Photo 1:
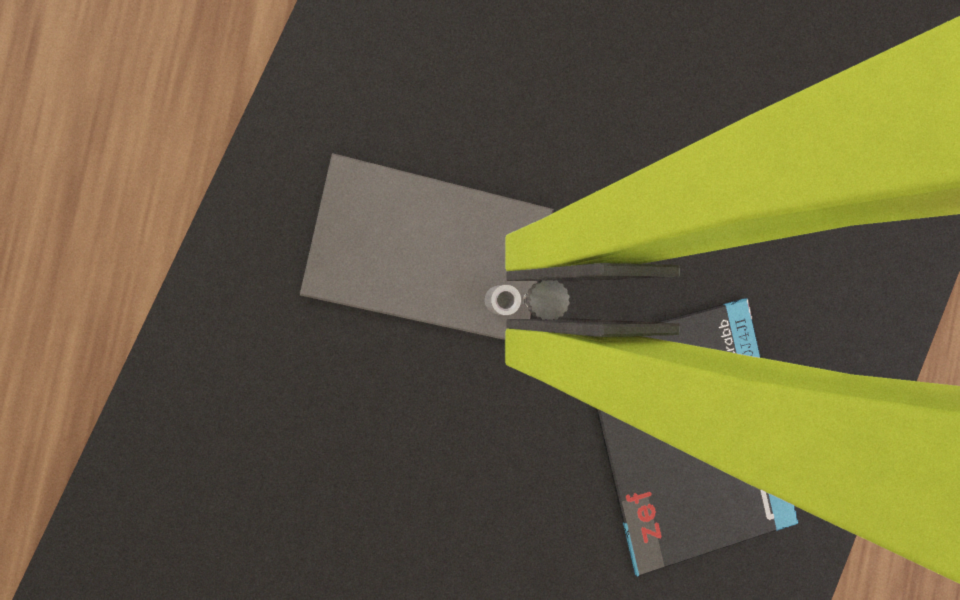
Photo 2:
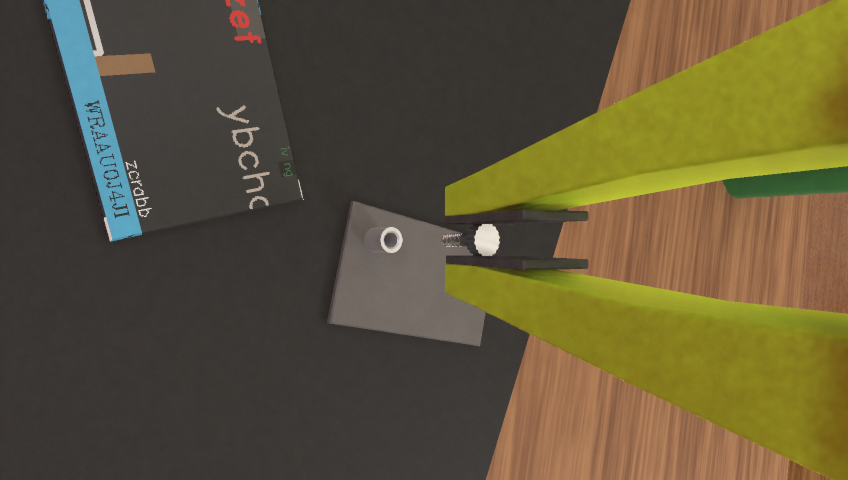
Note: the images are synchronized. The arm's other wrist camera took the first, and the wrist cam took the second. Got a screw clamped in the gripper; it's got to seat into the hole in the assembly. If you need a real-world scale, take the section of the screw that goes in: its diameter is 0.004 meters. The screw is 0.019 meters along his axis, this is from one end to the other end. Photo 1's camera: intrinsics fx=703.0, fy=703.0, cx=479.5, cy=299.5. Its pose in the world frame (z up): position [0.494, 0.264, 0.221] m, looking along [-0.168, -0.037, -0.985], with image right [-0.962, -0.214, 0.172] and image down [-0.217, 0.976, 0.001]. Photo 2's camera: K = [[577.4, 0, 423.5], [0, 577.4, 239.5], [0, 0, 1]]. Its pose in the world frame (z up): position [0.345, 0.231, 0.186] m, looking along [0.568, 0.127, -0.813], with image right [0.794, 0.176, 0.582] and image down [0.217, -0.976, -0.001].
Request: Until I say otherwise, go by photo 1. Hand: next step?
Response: It's lined up and straight, so push it straight in.
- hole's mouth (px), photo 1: (506, 299)
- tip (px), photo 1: (530, 300)
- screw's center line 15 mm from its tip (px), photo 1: (545, 300)
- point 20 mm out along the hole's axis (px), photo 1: (521, 300)
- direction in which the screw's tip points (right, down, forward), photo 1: [-0.17, 0.00, 0.99]
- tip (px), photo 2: (446, 239)
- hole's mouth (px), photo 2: (391, 240)
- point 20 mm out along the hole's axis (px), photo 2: (424, 239)
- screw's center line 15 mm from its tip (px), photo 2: (478, 239)
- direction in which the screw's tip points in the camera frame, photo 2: [-0.58, 0.00, 0.81]
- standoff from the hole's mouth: 30.9 mm
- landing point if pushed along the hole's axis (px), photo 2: (392, 240)
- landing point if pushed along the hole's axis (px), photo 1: (505, 299)
